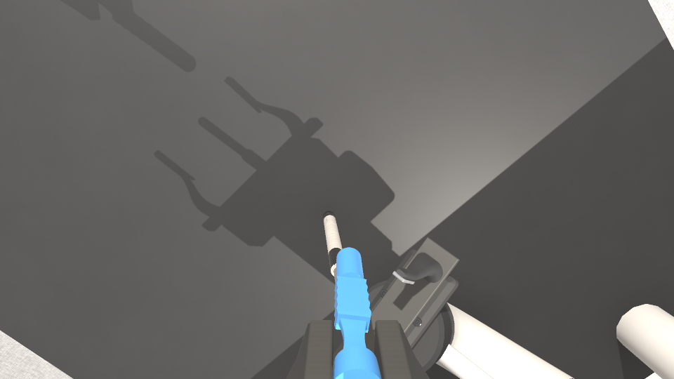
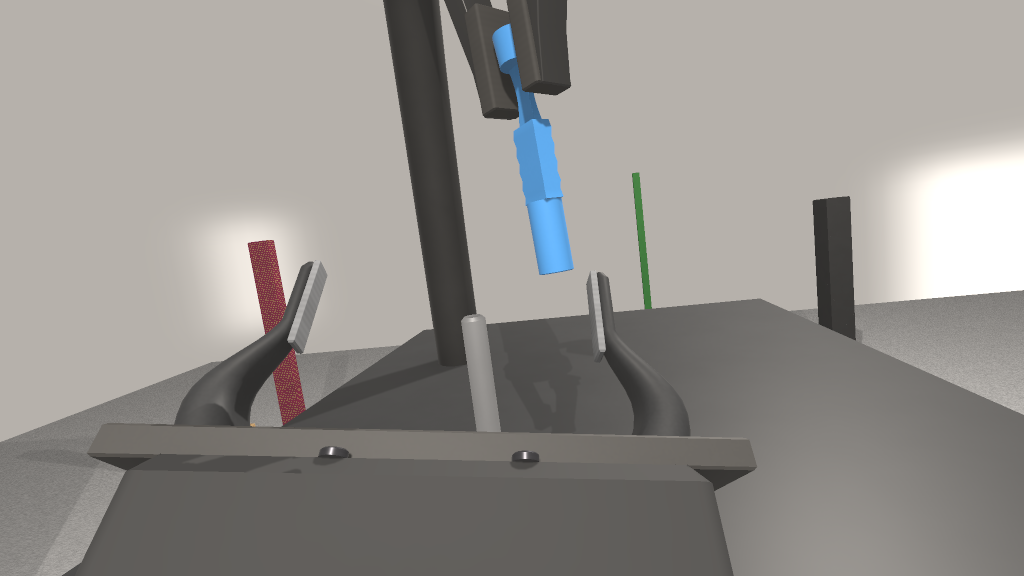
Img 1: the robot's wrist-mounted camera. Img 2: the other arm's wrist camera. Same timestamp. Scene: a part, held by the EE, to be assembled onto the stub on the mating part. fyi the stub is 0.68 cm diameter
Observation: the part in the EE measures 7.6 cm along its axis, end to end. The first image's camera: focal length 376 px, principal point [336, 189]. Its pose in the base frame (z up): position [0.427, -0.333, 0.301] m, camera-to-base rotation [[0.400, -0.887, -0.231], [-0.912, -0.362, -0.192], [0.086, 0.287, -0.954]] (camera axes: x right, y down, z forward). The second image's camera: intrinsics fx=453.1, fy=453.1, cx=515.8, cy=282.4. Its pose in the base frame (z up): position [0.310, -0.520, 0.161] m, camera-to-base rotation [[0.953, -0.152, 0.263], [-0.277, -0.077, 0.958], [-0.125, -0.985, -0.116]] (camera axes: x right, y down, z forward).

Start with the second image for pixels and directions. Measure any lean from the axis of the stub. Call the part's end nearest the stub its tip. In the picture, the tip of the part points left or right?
right

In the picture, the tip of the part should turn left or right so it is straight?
left

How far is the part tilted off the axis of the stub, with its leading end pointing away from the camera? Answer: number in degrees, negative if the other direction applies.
-4

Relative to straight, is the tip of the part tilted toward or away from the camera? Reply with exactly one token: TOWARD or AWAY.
TOWARD

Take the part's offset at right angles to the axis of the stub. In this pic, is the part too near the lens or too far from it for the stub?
Too far

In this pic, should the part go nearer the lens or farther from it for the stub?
Nearer

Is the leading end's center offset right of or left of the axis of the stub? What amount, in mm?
Right, 27 mm

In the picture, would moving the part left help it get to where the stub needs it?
Yes

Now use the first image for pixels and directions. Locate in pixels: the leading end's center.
[348, 258]

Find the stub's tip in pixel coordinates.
[346, 313]

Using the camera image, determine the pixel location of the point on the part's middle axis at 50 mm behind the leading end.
[353, 327]

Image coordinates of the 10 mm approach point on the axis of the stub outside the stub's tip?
[349, 326]

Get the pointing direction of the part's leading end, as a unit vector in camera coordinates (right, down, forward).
[0.00, -0.29, 0.96]

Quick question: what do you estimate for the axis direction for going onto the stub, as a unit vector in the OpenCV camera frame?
[-0.09, -0.29, 0.95]

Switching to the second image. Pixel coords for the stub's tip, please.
[472, 316]

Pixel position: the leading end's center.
[556, 272]

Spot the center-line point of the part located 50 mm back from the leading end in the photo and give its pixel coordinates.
[529, 117]

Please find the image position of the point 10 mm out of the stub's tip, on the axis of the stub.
[467, 280]

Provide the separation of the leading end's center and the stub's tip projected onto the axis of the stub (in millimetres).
7 mm

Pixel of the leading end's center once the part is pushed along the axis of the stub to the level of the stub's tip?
[559, 293]

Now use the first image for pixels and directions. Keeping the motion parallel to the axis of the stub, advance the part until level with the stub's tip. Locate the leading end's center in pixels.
[347, 251]

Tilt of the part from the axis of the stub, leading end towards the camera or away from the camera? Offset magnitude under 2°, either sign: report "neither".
neither
